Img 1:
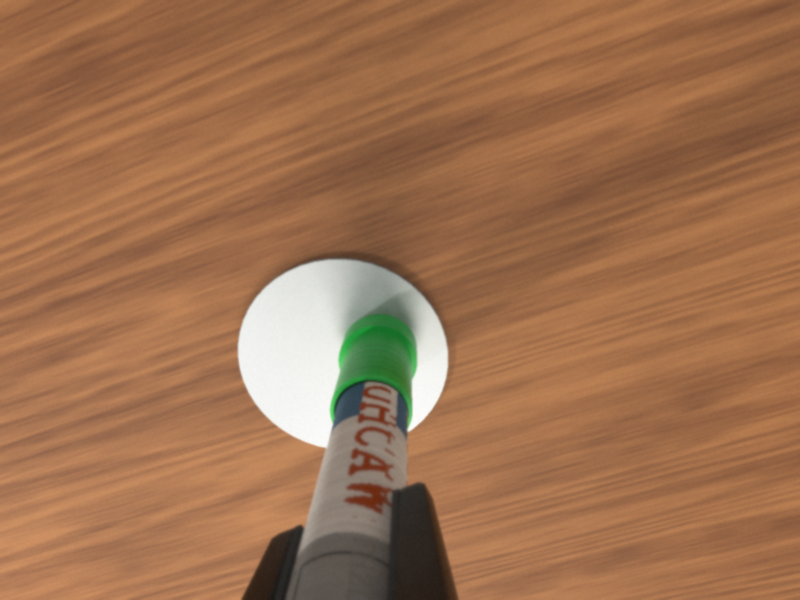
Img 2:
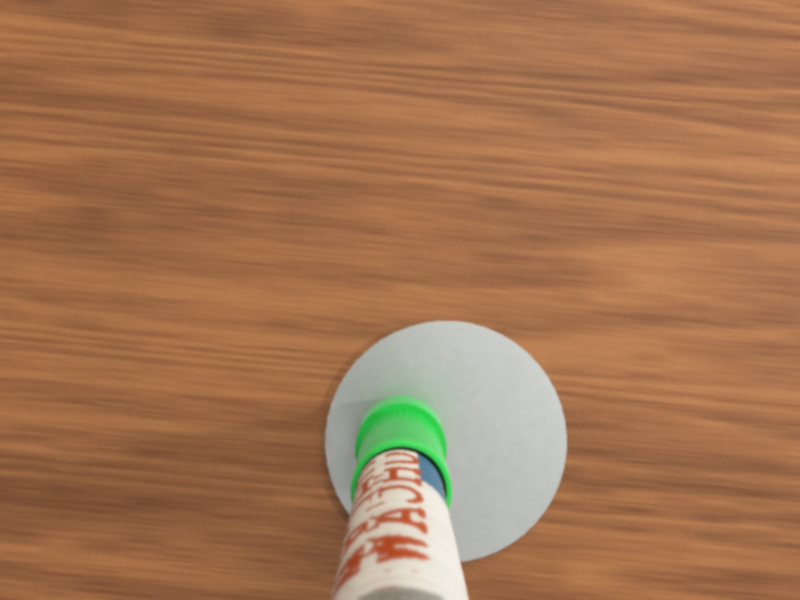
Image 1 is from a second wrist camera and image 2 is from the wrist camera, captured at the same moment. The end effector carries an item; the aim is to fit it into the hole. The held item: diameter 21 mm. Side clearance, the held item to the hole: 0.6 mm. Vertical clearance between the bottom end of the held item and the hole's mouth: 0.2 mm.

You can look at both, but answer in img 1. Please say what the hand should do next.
It's lined up and straight, so guide it straight in.
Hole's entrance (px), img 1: (371, 413)
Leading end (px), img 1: (372, 413)
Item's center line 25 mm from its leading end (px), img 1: (364, 469)
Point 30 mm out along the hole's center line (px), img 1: (361, 483)
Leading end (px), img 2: (399, 492)
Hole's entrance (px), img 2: (401, 492)
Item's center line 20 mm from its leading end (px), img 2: (399, 533)
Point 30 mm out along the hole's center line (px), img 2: (401, 559)
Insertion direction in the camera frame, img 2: [0.00, 0.00, 1.00]
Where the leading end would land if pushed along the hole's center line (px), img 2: (399, 492)
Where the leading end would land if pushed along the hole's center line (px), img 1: (372, 412)
